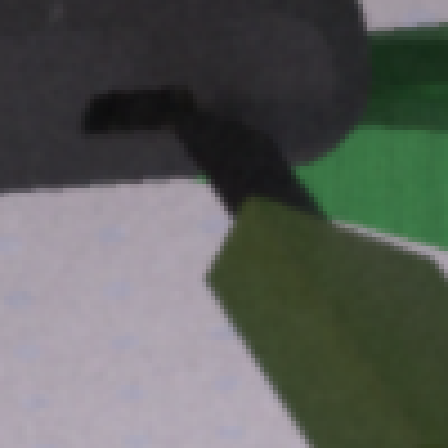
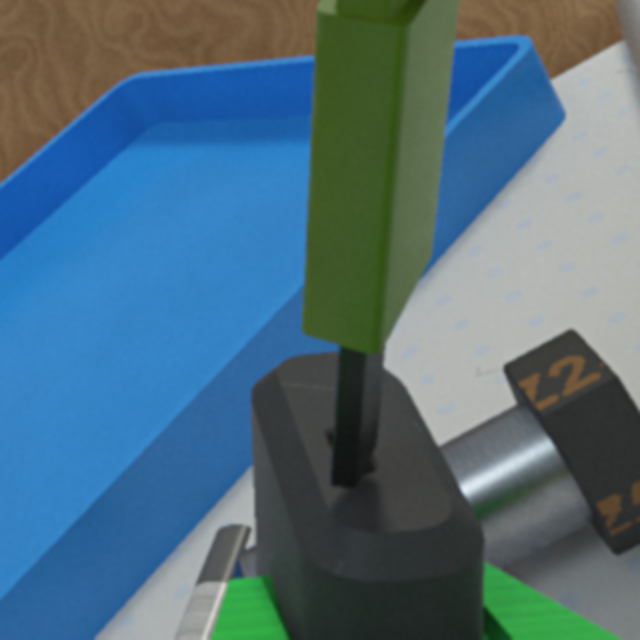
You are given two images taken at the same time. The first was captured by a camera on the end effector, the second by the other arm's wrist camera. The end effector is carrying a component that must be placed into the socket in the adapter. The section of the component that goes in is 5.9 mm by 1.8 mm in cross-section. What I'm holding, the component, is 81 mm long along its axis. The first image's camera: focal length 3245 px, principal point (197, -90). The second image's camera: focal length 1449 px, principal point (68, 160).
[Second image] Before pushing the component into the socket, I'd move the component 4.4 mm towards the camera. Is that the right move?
Not yet. That move goes the wrong way. Swing the component's back end 3° left and 14° away from the camera, pivoting on its tip. Turn it 32° counterclockwise, as seen from its back end. Move the component 4.4 mm away from the camera. Then guide it straight in.
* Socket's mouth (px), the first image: (142, 112)
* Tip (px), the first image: (224, 133)
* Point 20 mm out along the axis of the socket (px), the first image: (161, 305)
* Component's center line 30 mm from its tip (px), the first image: (425, 419)
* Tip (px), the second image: (354, 463)
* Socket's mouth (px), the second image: (351, 451)
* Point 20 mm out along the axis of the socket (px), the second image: (350, 203)
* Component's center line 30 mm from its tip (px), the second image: (383, 107)
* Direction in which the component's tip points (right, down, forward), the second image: [0.05, 0.83, 0.56]
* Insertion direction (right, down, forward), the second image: [0.07, 0.94, 0.34]
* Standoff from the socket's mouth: 1.7 mm
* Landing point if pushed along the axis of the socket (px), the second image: (354, 483)
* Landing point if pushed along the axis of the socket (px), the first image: (222, 118)
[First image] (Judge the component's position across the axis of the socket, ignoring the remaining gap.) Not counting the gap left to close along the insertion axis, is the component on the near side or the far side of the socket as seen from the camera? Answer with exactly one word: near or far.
far
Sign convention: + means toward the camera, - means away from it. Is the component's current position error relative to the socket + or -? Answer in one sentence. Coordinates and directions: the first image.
The error is -.
